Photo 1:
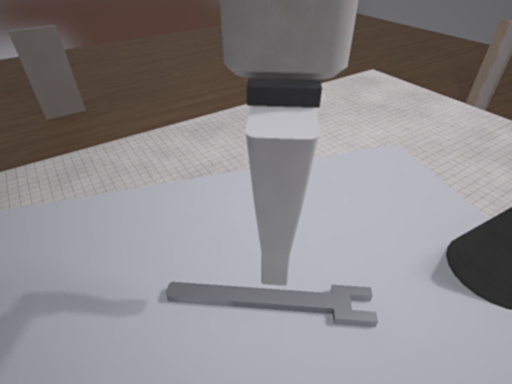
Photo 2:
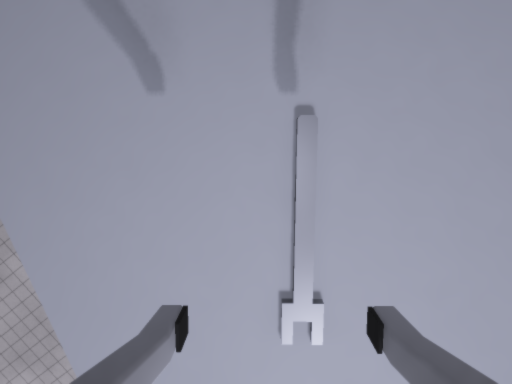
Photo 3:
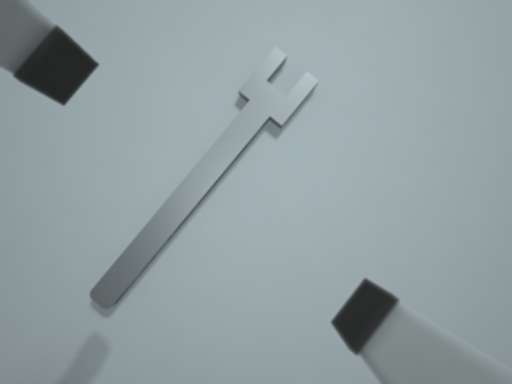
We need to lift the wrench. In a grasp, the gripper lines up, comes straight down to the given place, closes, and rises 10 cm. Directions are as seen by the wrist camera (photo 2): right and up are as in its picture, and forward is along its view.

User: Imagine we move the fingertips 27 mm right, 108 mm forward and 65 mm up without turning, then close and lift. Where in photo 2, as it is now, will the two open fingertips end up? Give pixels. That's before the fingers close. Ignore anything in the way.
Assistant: (256, 169) and (356, 169)

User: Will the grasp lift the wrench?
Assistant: Yes.
